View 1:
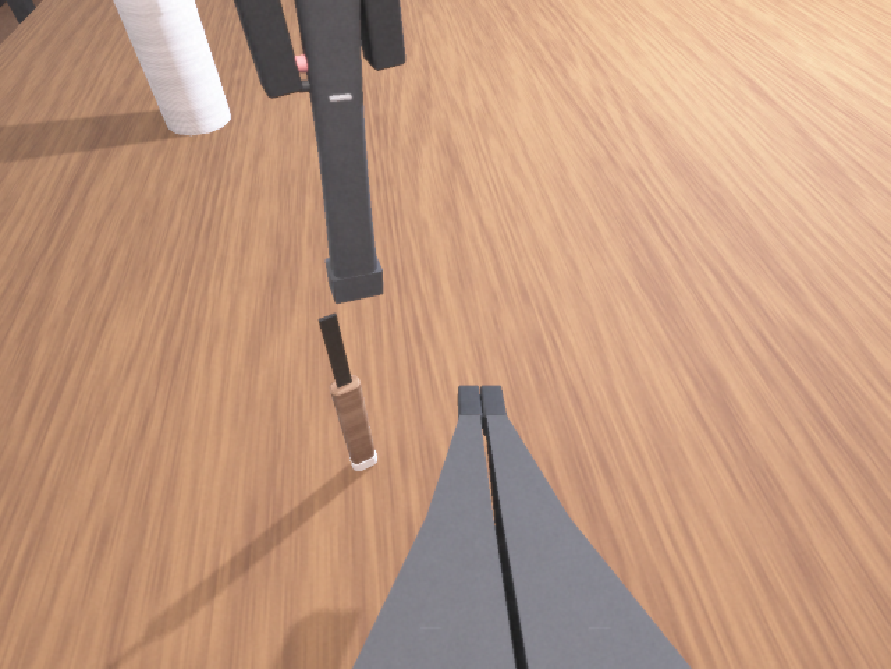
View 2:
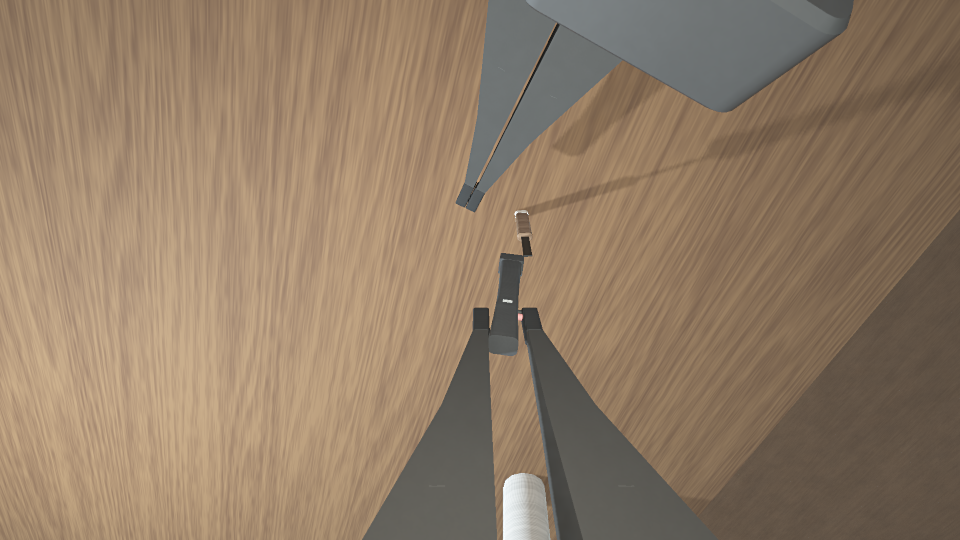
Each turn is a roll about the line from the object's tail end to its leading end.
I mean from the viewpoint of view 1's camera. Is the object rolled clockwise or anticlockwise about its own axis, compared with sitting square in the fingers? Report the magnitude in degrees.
clockwise, 5°

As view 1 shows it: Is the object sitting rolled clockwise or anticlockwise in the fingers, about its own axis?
clockwise

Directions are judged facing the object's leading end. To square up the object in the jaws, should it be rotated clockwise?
yes
